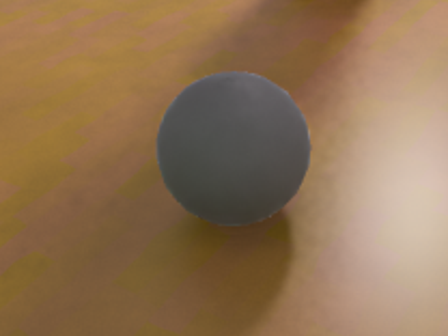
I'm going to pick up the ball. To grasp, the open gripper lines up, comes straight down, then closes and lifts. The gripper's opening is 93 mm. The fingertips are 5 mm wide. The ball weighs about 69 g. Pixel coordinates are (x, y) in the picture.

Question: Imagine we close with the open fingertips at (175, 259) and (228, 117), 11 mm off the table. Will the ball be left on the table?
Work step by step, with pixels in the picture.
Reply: Way in: clear.
The fingers overlap it by 46 mm from their tips.
Width at the pads: 58 mm
Once gripped, the pads press on it about 10° from head-on.
Weight: about 69 g
Center of mass: (234, 148), 15 mm horizontally from the middle of where it's gripped
The pads can hold that.
Answer: No.
